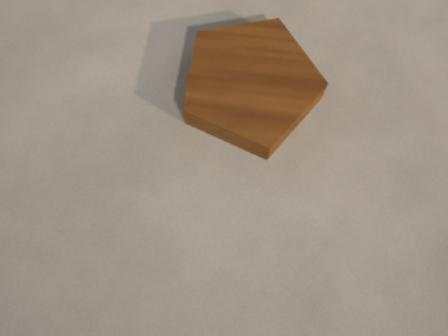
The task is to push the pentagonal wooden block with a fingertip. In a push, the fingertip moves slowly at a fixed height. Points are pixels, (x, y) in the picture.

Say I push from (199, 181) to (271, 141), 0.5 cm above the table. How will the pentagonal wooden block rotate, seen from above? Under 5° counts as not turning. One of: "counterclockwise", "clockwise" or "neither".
counterclockwise
